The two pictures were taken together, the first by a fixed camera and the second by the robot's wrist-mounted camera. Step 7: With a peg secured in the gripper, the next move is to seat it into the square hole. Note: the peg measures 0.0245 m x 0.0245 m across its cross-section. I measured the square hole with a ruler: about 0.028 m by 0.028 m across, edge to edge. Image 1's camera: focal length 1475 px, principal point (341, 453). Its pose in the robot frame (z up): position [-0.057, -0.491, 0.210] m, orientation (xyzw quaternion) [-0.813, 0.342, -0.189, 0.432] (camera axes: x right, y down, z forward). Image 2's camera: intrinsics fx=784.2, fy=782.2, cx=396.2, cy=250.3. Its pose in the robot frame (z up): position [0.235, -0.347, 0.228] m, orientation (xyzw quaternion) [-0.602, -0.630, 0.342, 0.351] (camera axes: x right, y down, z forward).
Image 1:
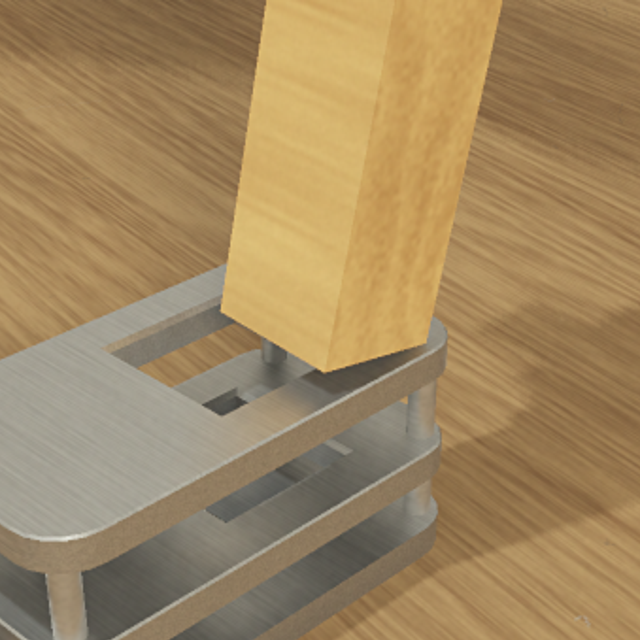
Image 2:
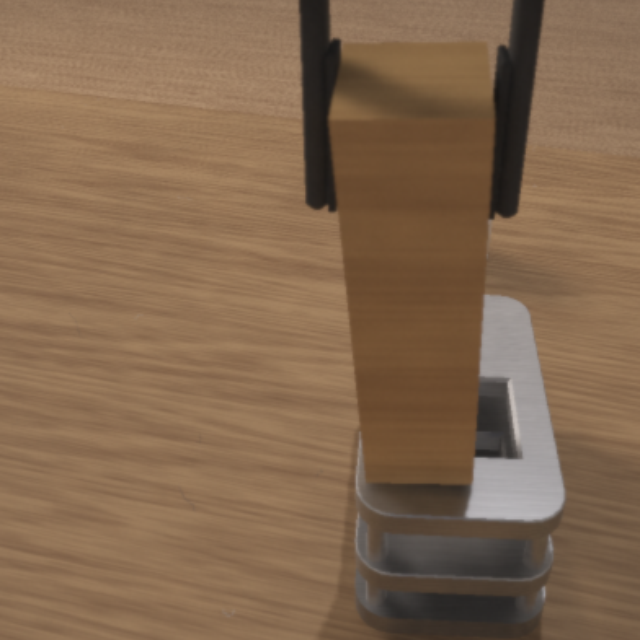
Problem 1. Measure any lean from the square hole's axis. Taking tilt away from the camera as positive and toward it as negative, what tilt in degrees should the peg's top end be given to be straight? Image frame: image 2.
+10°
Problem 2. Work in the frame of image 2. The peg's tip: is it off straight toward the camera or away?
Away, by 10°.
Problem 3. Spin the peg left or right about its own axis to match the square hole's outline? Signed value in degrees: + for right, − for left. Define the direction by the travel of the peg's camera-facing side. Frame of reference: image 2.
1
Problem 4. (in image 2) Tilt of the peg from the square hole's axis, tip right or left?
Right
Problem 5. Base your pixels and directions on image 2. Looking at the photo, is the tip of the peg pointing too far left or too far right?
It's pointing too far right.
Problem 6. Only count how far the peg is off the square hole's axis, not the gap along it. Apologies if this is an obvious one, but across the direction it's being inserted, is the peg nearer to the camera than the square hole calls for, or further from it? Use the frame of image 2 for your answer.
nearer
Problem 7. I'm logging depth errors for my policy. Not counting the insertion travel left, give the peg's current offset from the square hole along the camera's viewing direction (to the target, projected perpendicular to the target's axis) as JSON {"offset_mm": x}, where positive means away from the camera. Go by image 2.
{"offset_mm": -13}
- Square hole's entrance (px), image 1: (228, 348)
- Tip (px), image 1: (323, 327)
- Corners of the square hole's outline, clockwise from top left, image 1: (108, 348), (233, 292), (347, 348), (222, 411)
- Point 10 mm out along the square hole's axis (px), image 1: (226, 294)
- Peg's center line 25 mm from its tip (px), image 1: (350, 184)
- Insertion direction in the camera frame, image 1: [-0.01, 0.83, 0.56]
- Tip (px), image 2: (419, 438)
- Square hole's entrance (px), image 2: (458, 413)
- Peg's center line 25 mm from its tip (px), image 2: (418, 371)
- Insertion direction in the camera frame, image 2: [-0.03, 0.85, 0.52]
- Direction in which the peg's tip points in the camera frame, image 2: [0.03, 0.75, 0.66]
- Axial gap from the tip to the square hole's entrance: 3 mm
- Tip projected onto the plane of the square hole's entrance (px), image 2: (419, 447)
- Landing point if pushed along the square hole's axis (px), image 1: (323, 343)
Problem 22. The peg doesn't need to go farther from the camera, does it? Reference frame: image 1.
No, it doesn't.
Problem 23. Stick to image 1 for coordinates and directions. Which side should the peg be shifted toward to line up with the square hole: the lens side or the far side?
the lens side
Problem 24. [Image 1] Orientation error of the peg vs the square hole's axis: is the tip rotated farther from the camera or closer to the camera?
Closer
